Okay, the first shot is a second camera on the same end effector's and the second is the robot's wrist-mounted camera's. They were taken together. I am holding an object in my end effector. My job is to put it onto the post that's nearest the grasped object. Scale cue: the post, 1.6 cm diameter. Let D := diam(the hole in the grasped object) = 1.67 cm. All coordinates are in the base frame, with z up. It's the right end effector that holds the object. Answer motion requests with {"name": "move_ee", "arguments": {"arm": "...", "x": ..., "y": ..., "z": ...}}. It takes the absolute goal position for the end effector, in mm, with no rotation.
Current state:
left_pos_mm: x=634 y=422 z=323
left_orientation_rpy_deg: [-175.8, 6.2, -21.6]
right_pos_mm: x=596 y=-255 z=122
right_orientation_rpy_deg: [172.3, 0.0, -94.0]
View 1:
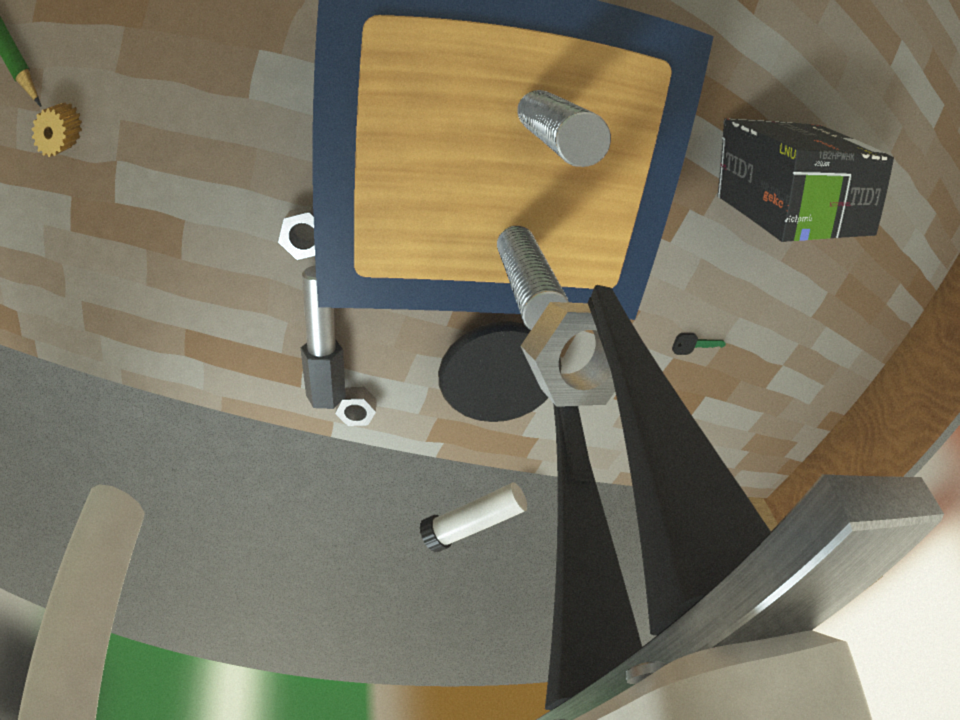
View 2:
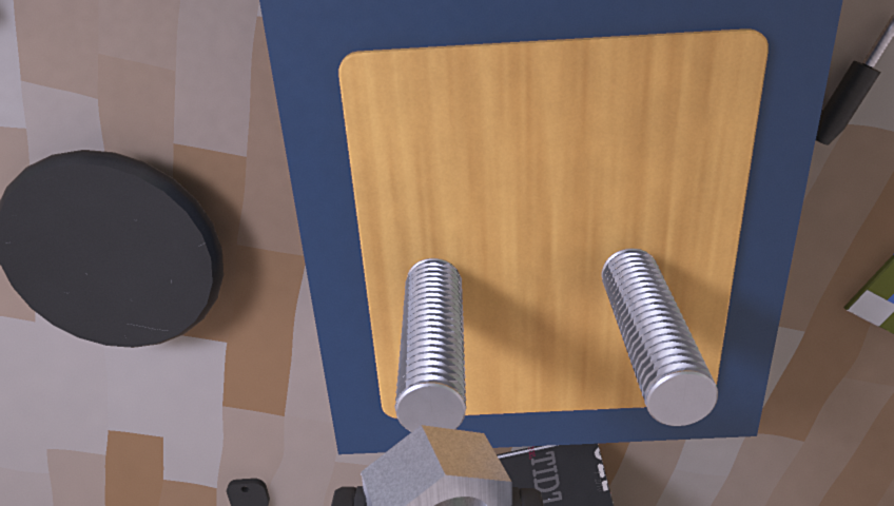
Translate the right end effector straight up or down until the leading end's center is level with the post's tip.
{"name": "move_ee", "arguments": {"arm": "right", "x": 596, "y": -255, "z": 106}}
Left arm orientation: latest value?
[-175.8, 6.2, -21.6]
